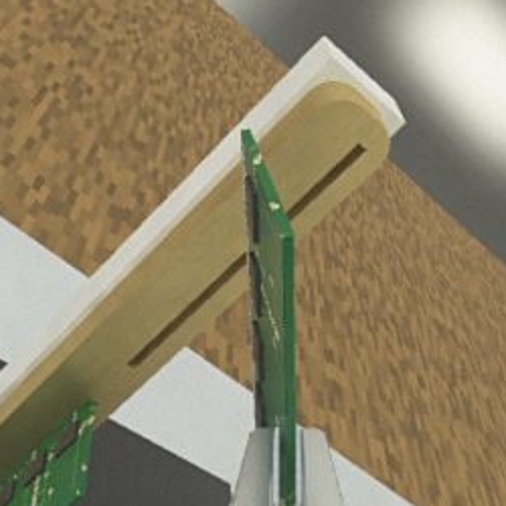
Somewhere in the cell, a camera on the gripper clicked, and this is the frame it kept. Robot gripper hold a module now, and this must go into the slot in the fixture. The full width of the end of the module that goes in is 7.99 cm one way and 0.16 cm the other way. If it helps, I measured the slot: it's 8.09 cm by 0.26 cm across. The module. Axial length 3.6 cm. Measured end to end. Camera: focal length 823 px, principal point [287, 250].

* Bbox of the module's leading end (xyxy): [240, 138, 264, 467]
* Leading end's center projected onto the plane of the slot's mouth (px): [242, 224]
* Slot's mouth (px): [238, 264]
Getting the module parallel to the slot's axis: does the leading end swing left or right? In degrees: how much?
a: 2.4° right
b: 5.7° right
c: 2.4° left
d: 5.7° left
b
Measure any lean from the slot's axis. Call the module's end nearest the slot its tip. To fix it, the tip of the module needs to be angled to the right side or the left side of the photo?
It needs to be angled to the right side.
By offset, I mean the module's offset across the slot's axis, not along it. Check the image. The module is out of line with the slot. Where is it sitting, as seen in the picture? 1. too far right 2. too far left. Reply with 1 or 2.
1
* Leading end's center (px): [253, 323]
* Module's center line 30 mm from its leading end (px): [285, 433]
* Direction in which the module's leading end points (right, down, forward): [-0.20, -0.51, 0.84]
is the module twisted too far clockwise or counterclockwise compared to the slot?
counterclockwise
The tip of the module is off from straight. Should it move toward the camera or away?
toward
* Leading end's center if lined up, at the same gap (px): [247, 367]
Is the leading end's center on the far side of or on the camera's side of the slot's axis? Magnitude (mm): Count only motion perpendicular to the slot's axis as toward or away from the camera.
Camera's side, 11.1 mm
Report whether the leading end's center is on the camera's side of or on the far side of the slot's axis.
Camera's side
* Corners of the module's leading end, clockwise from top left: [240, 139], [250, 138], [264, 466], [256, 467]
